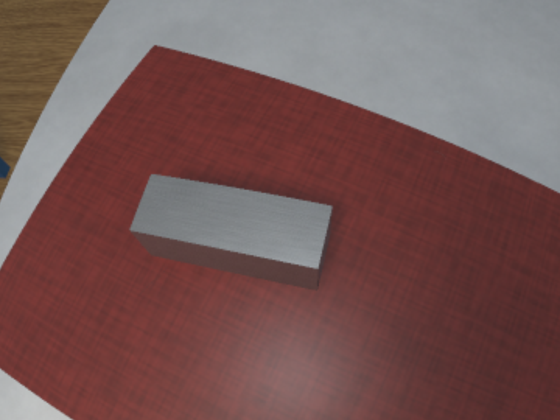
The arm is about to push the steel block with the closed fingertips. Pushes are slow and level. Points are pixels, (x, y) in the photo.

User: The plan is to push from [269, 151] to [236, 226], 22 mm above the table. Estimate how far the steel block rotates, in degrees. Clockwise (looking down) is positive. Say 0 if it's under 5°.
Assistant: 0
